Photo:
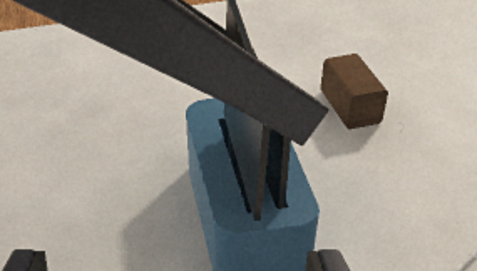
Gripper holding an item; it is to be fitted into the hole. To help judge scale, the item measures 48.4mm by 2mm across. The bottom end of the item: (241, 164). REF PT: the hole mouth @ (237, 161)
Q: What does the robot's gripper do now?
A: Swing the item's upper end 6° away from the viewer, pivoting on its lower end. Shift the item 1.3 mm to the left and 5.7 mm away from the viewer. Then slide it straight in.
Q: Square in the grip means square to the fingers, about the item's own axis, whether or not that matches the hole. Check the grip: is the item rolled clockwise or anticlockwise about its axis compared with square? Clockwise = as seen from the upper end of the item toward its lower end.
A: clockwise
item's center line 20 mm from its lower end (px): (243, 114)
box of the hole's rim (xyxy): [218, 117, 259, 212]
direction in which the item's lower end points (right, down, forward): [0.03, 0.56, 0.83]
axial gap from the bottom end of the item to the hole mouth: 3.4 mm
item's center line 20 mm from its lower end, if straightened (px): (242, 109)
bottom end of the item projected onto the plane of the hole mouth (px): (240, 172)
